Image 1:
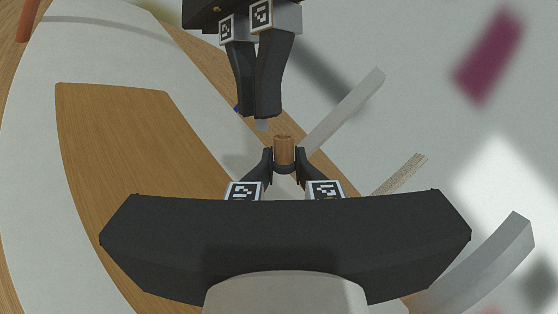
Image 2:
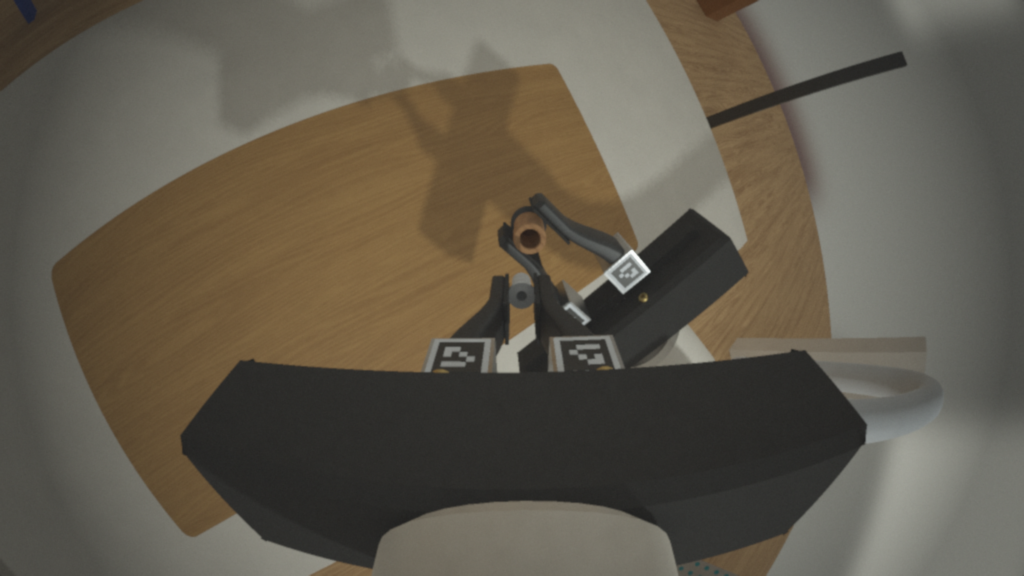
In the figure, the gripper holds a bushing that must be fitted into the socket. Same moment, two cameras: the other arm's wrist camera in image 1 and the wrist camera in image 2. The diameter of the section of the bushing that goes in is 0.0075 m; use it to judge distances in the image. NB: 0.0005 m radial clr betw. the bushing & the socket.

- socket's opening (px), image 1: [283, 136]
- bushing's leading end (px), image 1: [260, 129]
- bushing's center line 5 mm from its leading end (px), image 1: [261, 121]
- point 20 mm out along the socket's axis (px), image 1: [283, 105]
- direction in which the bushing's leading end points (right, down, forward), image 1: [-0.07, 0.96, 0.29]
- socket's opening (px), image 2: [529, 239]
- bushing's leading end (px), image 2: [521, 281]
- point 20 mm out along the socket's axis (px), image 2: [531, 258]
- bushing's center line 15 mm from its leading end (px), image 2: [521, 294]
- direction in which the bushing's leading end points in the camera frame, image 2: [0.02, -0.33, 0.94]
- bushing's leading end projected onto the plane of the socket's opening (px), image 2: [521, 273]
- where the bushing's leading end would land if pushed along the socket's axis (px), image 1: [261, 141]
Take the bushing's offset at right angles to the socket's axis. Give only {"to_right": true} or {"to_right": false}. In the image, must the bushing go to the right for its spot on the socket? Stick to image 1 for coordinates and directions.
{"to_right": true}
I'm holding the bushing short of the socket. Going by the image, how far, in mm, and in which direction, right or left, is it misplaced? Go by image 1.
13.9 mm, left
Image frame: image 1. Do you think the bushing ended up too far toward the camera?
Yes
